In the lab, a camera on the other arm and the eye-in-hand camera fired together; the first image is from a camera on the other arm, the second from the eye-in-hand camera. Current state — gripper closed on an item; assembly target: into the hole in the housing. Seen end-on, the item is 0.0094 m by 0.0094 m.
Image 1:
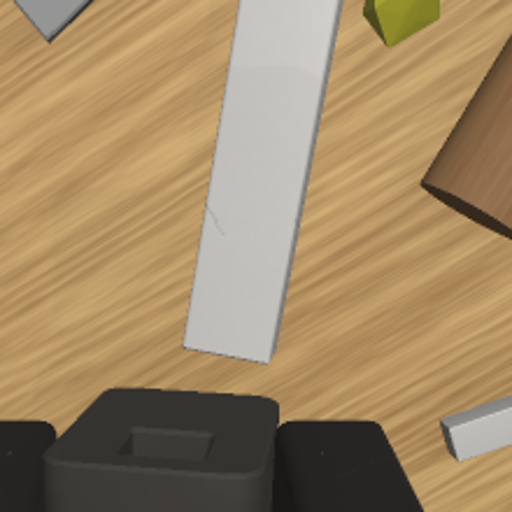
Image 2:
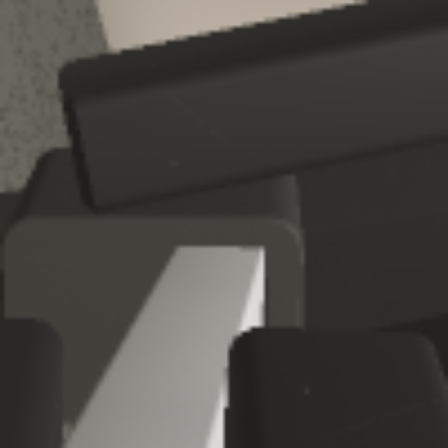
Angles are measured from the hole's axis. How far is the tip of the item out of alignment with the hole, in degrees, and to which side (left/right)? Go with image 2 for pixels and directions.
3.3 degrees, right

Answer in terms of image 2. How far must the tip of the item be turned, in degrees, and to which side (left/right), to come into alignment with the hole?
3.3 degrees, left

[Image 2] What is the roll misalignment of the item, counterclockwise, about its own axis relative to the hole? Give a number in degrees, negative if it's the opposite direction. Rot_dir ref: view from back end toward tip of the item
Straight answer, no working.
-1.3

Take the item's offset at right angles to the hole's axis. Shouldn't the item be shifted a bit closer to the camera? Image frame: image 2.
No

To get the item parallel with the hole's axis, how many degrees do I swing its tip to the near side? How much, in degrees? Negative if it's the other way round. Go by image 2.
7.2

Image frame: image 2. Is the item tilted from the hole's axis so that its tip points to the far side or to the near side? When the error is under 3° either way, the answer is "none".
far side

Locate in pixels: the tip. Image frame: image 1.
(230, 350)

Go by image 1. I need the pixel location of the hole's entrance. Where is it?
(165, 442)

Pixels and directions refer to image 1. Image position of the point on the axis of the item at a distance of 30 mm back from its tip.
(282, 56)

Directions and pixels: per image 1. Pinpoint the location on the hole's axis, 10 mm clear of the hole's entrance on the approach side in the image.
(167, 356)

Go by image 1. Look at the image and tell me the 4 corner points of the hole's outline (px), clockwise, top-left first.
(132, 428), (212, 433), (201, 459), (114, 452)

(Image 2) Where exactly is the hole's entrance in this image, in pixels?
(218, 319)

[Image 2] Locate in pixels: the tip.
(219, 290)

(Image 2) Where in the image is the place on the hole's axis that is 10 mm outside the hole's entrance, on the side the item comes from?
(217, 349)

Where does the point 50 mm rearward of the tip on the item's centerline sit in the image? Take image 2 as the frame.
(178, 401)

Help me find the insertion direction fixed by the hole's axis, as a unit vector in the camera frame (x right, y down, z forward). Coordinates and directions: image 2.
[0.03, -0.35, 0.94]

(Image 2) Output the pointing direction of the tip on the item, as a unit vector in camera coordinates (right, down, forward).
[0.08, -0.22, 0.97]

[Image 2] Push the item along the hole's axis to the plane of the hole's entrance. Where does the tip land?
(220, 260)

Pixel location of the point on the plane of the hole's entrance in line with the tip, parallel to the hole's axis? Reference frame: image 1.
(225, 447)

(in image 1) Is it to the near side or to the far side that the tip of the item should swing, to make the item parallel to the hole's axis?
far side

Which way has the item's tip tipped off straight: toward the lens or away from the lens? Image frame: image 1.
Toward the lens, by 2.0°.
